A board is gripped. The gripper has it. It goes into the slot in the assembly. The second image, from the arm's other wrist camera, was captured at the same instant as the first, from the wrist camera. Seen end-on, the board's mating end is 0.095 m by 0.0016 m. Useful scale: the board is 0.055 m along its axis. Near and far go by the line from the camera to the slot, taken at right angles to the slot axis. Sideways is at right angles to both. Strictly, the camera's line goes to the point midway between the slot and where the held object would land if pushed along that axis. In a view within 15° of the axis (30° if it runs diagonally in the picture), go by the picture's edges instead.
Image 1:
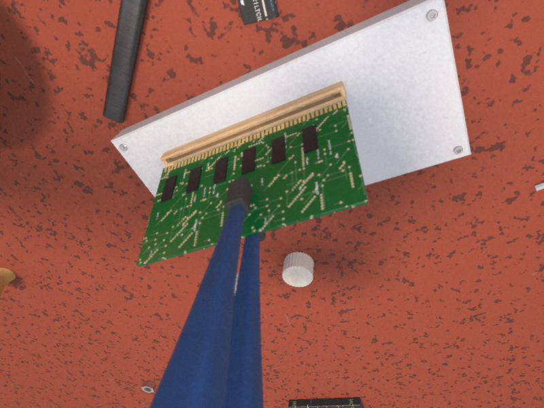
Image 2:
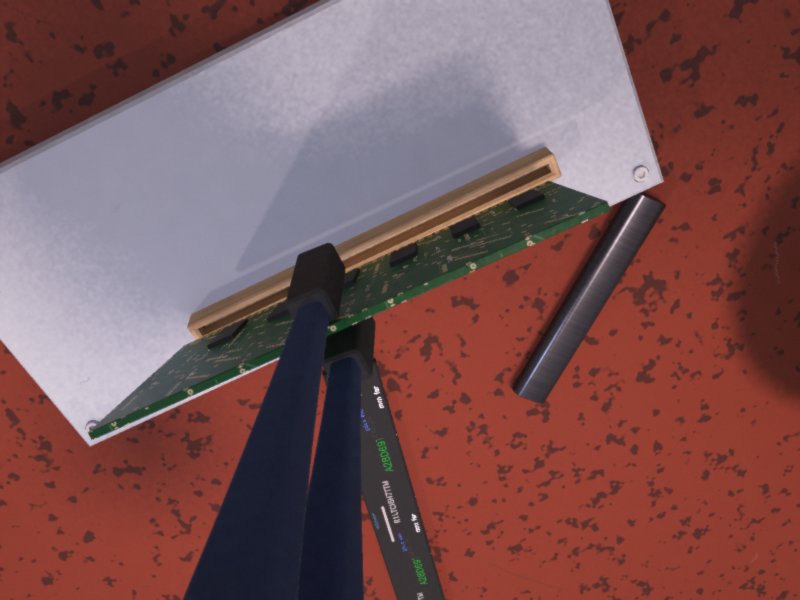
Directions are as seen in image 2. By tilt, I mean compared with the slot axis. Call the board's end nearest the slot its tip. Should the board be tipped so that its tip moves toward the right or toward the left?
Its tip should move toward the left.

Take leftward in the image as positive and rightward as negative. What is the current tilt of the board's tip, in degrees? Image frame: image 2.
-5.1°

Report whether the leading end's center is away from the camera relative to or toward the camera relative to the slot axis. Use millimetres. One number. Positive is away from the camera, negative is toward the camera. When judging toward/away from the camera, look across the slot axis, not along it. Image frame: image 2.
0.2

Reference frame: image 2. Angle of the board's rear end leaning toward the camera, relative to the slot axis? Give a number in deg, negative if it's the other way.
14.4

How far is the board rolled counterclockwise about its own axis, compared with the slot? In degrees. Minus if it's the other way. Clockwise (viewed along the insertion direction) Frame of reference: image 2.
-0.7

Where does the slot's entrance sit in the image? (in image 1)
(245, 131)

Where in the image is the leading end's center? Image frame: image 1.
(247, 138)

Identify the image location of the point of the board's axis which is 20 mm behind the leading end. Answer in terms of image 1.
(244, 168)

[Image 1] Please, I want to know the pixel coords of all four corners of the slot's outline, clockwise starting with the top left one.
(167, 159), (336, 93), (337, 98), (169, 163)

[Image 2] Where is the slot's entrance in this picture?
(371, 253)

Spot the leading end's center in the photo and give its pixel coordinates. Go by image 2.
(363, 268)

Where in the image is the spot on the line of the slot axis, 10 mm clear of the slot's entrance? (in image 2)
(373, 269)

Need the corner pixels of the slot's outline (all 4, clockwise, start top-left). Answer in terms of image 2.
(203, 327), (542, 167), (546, 176), (208, 334)

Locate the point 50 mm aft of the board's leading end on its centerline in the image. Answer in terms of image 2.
(342, 318)

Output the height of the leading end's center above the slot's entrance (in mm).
7.8 mm

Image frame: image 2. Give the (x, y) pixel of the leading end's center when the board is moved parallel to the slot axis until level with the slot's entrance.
(361, 255)

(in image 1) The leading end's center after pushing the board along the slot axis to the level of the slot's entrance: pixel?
(250, 130)
